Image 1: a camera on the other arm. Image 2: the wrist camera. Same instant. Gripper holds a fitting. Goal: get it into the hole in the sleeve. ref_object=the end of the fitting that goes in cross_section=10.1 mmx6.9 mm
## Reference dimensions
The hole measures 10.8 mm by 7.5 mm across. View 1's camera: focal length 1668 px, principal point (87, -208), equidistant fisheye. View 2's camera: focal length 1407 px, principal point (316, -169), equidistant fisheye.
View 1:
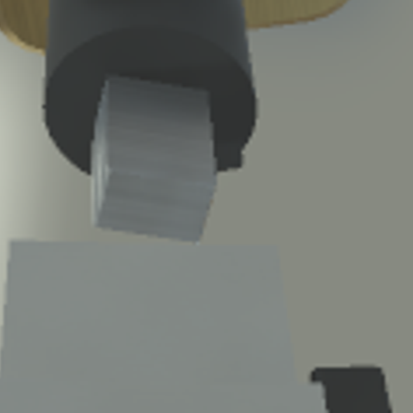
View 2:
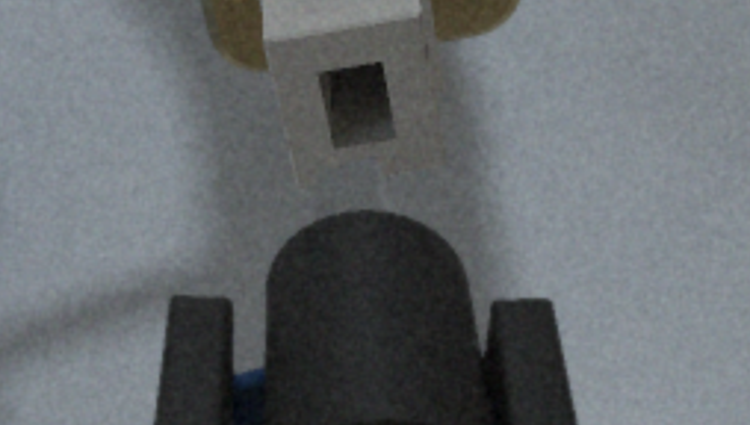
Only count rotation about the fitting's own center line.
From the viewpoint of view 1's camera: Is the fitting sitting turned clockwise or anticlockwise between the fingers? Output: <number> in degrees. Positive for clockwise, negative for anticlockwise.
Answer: +21
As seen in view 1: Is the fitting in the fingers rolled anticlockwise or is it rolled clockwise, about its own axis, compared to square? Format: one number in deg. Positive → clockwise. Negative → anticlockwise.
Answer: +21
